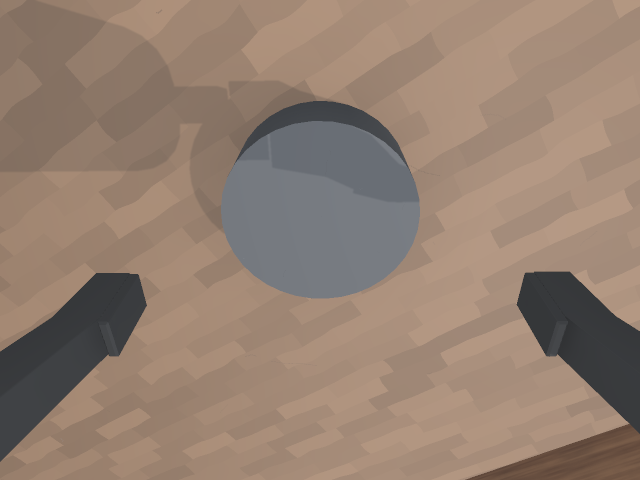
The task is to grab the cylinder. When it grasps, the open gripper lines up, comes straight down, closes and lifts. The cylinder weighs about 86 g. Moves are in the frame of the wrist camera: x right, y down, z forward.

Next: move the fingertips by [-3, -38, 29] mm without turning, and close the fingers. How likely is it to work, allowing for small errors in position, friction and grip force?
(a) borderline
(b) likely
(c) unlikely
a

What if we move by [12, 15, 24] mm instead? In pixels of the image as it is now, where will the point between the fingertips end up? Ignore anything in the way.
[368, 330]
